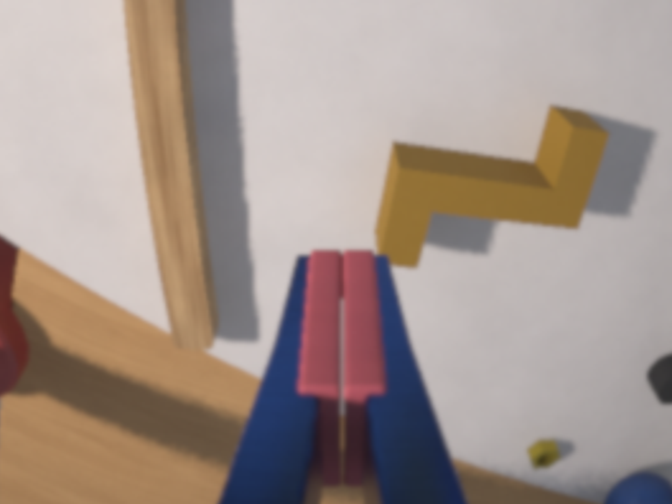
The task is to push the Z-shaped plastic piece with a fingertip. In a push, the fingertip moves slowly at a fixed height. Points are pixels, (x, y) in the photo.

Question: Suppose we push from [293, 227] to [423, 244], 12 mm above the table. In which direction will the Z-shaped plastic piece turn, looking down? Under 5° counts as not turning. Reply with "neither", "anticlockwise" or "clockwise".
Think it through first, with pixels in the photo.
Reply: In the photo, it goes mostly right.
The center of mass is at [486, 185].
The push's line passes below the center of mass.
Pushing right, below the center of mass, turns it counterclockwise.
Answer: anticlockwise
